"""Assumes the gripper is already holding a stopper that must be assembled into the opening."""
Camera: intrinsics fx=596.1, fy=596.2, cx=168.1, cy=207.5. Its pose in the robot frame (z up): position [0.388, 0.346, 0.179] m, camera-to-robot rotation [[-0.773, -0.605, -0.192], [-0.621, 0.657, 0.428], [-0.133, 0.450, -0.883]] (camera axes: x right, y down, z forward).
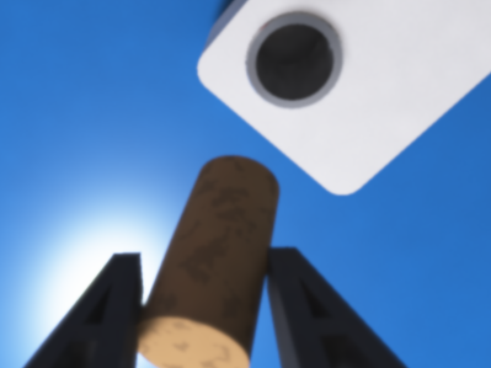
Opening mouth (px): (294, 63)
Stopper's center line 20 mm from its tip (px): (213, 269)
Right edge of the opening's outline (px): (333, 59)
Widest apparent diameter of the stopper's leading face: 83 px
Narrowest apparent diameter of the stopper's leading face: 58 px
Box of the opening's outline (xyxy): [255, 23, 333, 100]
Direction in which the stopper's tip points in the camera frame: [0.28, -0.71, 0.64]
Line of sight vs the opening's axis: 14°
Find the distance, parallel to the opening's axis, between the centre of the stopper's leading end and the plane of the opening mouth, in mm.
Unclear from nearly end-on: about 28 to 43 mm. A side view would settle it.
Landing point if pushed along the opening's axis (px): (242, 121)
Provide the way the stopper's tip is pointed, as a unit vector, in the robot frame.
[0.09, -0.36, -0.93]
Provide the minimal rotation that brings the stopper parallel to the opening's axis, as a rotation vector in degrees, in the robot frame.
[21, 5, 0]
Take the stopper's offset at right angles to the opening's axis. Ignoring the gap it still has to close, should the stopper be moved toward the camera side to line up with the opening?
Yes
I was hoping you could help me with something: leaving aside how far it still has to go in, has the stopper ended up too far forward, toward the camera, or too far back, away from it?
back
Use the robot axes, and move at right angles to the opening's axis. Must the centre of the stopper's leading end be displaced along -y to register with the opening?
Yes
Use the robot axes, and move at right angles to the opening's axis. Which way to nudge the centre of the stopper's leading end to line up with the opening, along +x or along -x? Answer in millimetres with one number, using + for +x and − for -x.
0
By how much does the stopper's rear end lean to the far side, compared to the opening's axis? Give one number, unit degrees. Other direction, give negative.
19
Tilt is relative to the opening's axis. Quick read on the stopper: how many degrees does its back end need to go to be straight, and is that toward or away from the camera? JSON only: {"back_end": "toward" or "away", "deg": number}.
{"back_end": "toward", "deg": 19}
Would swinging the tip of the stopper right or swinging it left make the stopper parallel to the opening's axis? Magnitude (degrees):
11° left
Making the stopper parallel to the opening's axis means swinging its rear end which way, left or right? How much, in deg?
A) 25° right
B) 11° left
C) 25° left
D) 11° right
D
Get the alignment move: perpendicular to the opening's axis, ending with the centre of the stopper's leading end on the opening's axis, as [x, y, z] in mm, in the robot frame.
[0.5, -18.0, 0.0]
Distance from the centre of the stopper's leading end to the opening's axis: 18 mm
